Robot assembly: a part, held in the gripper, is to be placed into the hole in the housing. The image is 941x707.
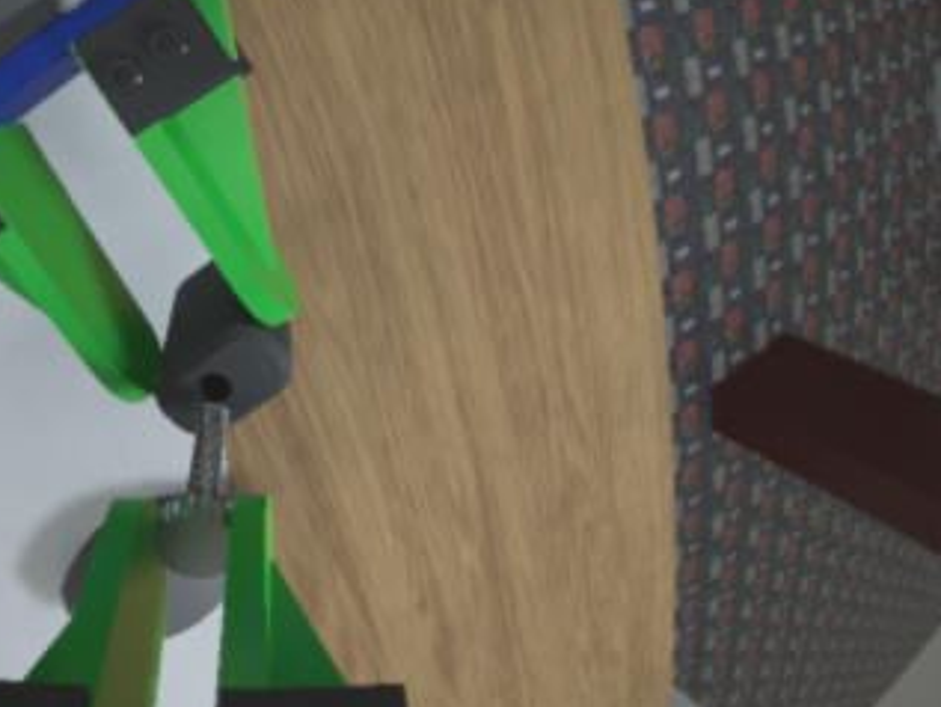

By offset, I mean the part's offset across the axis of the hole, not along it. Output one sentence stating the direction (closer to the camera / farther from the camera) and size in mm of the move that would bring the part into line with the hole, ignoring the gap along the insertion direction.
Move it 2.8 mm closer to the camera.
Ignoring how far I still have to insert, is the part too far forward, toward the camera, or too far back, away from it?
It's too far back.
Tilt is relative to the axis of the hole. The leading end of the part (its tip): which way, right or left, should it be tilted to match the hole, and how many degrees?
Left, 2°
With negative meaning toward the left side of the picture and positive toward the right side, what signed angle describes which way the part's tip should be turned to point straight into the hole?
-2°
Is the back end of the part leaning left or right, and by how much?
Left, 2°
